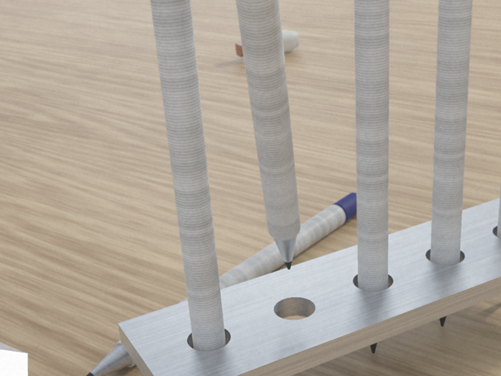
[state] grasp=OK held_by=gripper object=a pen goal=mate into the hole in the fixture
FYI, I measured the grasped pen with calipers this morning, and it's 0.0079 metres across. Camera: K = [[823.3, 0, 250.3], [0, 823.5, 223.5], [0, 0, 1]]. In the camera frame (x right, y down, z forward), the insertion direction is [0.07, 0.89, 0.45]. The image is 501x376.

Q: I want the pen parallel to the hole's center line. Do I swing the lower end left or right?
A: left
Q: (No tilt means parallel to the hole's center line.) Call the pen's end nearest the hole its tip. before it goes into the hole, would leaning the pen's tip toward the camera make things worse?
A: no
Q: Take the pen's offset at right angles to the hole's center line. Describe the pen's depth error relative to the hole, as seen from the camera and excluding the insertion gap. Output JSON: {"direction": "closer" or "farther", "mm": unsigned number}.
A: {"direction": "farther", "mm": 4.2}
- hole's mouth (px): [294, 308]
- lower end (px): [288, 268]
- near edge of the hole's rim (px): [295, 320]
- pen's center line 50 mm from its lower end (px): [271, 117]
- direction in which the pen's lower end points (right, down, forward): [0.11, 0.67, 0.74]
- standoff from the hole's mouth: 0.93 cm
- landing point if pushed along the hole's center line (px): [290, 299]
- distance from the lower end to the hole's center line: 0.42 cm
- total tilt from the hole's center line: 21°
